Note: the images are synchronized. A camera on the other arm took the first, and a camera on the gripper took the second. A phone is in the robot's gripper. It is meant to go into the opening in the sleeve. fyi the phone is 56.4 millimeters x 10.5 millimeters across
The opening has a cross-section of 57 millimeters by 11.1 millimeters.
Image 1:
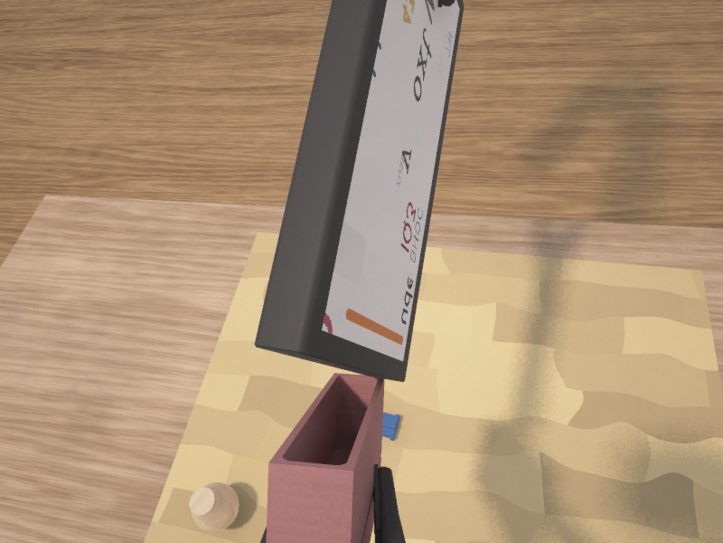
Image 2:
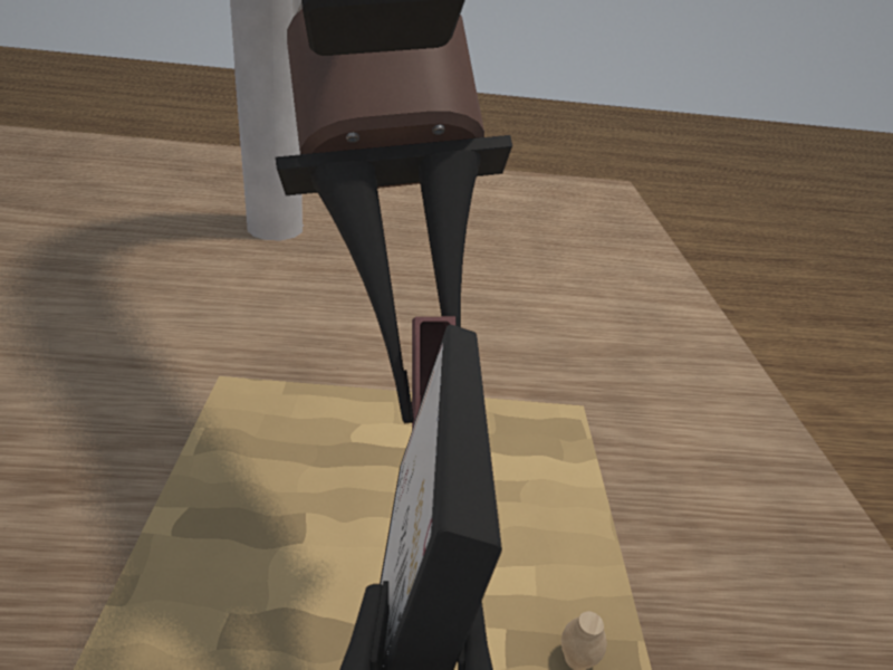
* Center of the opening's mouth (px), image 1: (341, 408)
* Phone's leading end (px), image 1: (343, 368)
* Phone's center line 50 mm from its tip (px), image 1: (382, 159)
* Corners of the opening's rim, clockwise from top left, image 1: (338, 374), (378, 377), (345, 466), (279, 460)
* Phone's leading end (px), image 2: (437, 403)
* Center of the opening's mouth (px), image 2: (435, 401)
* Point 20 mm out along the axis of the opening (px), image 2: (440, 407)
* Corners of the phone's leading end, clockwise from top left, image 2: (448, 322), (478, 332), (426, 478), (398, 470)
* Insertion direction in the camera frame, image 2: [-0.09, 0.01, 1.00]
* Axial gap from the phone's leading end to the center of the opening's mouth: 9.1 mm
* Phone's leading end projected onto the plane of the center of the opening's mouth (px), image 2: (435, 401)
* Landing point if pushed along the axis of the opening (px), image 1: (342, 408)

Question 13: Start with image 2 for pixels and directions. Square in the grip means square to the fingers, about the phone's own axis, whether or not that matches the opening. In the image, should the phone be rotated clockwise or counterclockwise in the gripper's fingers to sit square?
counterclockwise

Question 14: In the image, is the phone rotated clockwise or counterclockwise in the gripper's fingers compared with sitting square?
clockwise

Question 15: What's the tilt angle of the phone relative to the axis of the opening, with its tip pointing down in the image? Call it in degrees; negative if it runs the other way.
-17

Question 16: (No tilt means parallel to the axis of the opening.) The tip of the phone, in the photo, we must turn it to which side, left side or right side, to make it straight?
left

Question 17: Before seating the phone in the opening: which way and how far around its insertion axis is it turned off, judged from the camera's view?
clockwise 17°

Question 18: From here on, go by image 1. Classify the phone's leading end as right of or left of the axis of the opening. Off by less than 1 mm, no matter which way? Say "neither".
neither

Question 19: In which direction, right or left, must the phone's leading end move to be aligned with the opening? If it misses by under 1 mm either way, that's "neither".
neither
